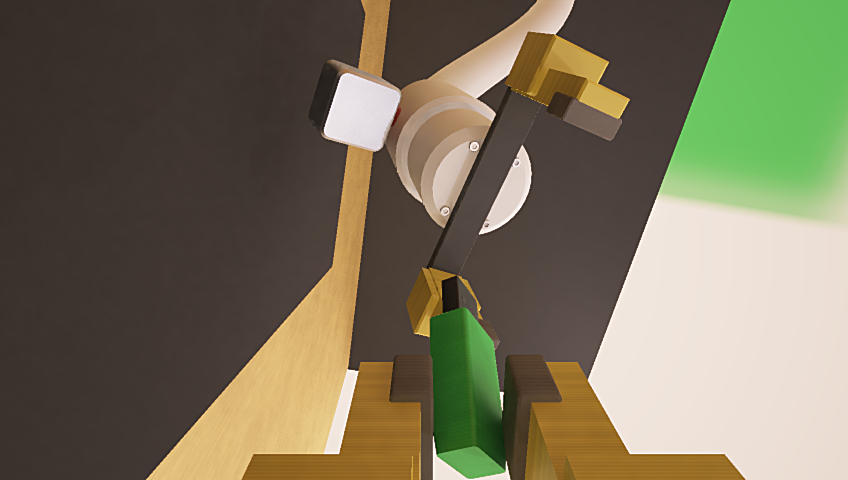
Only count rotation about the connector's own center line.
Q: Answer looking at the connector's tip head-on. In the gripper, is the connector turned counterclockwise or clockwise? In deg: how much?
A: clockwise, 29°
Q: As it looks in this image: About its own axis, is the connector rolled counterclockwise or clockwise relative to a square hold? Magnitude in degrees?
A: counterclockwise, 29°
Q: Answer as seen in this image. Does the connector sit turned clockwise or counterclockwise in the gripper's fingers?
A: counterclockwise
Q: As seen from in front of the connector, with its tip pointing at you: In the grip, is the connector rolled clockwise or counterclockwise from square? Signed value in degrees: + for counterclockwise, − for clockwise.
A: -29
